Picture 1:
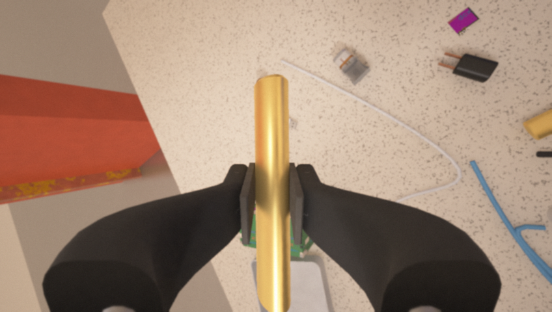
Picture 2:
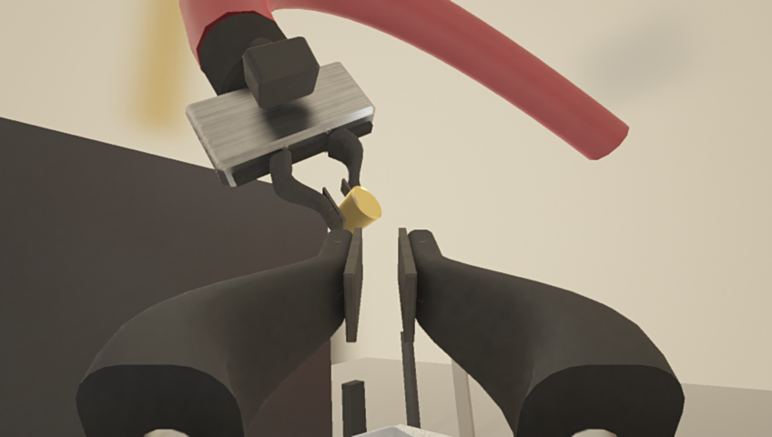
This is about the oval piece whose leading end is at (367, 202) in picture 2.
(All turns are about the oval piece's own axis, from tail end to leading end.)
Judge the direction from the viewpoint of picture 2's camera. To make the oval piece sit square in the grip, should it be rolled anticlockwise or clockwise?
clockwise
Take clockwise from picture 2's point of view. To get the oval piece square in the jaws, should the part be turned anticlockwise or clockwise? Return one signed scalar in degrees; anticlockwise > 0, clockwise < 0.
-14
